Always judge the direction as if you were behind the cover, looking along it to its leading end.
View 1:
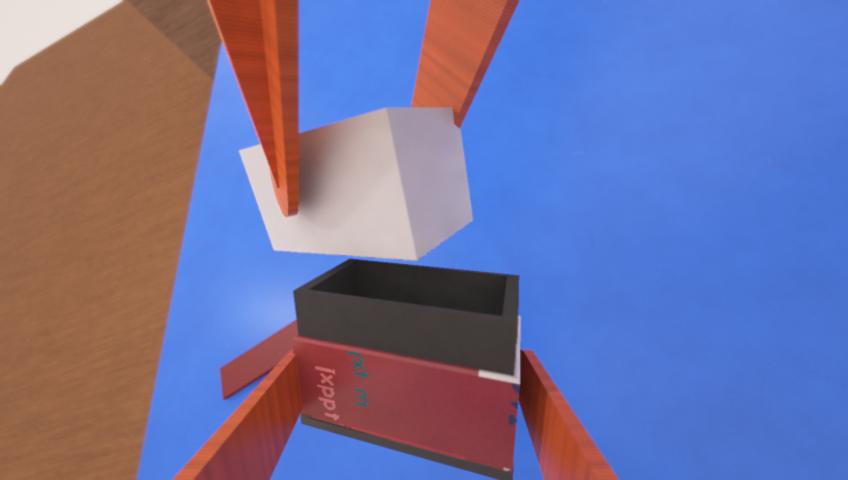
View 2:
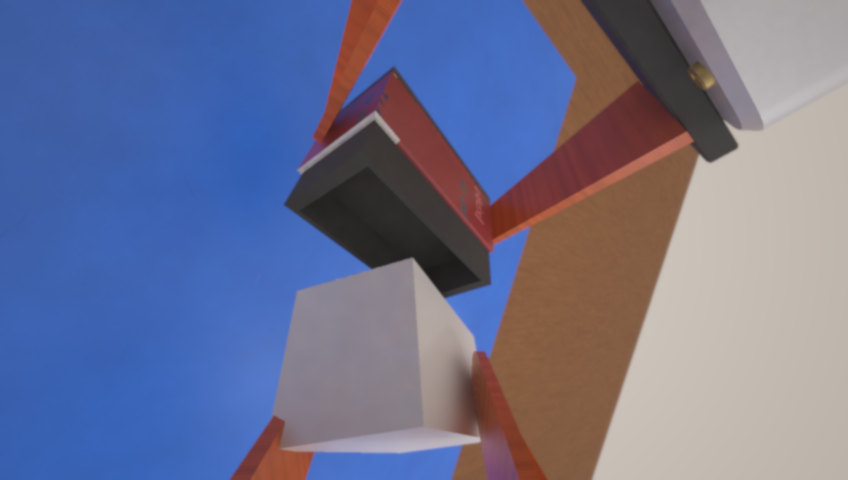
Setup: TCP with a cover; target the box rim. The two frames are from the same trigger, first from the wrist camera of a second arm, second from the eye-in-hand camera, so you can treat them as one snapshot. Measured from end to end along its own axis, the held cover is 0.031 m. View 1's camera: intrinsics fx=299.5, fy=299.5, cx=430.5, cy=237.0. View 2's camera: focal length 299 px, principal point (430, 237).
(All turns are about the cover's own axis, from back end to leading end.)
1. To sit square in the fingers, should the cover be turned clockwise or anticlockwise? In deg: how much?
Clockwise, 22°
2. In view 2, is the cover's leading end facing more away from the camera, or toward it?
Away
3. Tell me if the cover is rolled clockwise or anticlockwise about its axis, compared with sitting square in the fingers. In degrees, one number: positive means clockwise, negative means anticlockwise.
-22
